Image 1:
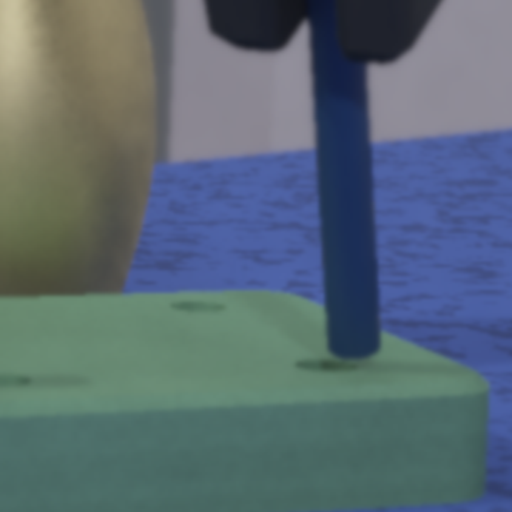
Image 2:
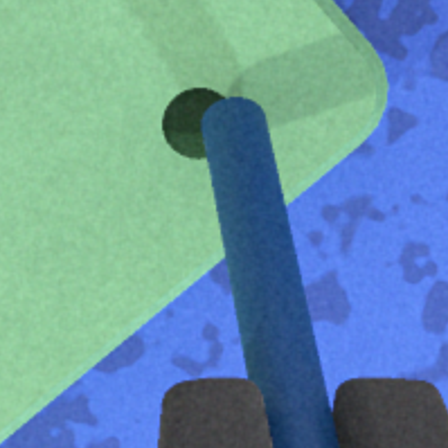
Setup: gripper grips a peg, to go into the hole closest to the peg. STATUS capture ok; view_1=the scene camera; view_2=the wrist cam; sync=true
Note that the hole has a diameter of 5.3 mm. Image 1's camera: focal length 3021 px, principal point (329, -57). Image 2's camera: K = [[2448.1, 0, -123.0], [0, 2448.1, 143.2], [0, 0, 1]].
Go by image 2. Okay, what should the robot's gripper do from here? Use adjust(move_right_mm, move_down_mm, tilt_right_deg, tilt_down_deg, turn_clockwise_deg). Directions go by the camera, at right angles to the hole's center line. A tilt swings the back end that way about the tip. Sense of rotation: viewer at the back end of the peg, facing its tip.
adjust(-2.3, 0.4, -2, -23, 0)
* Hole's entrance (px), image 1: (325, 365)
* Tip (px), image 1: (354, 345)
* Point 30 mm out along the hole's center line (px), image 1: (341, 11)
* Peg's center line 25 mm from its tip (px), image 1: (340, 84)
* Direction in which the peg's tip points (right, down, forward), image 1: [0.05, 0.90, 0.43]
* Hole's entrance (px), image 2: (198, 123)
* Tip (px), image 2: (233, 123)
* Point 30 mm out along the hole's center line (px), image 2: (245, 228)
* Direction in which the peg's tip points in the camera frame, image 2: [0.00, -0.59, 0.81]
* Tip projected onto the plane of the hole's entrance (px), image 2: (230, 117)
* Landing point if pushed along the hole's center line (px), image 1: (353, 367)
